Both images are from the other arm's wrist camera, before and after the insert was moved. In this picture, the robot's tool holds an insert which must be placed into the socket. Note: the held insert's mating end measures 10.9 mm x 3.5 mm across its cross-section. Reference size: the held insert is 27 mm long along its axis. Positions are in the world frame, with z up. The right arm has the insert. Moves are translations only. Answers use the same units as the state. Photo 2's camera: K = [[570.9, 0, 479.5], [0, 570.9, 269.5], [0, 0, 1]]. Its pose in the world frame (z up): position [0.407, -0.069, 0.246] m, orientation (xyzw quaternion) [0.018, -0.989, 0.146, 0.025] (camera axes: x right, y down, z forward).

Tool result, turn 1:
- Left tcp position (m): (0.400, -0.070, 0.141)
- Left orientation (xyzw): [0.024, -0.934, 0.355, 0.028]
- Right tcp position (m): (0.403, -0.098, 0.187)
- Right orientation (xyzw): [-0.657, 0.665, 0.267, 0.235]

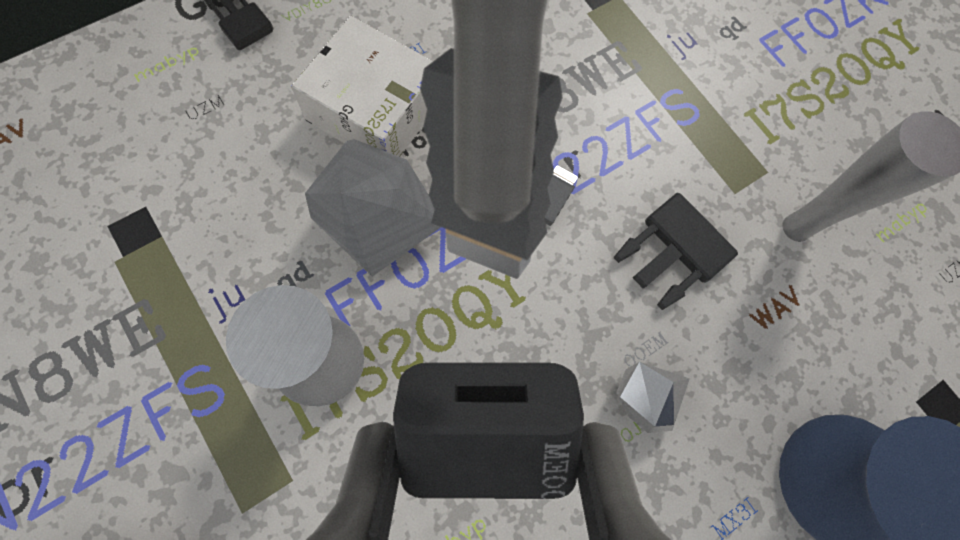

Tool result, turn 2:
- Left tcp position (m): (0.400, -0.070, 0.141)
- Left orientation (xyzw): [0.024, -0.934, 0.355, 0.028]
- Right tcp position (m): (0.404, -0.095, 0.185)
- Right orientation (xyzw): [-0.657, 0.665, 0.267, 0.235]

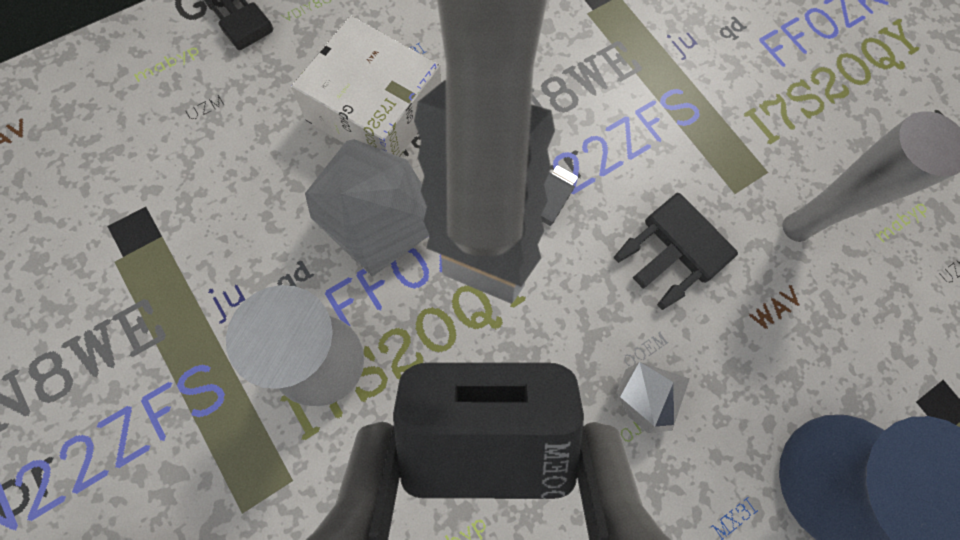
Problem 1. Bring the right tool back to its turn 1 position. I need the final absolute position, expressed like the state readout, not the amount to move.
(0.403, -0.098, 0.187)
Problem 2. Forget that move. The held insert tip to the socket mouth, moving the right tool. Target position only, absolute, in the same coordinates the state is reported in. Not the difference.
(0.401, -0.082, 0.166)
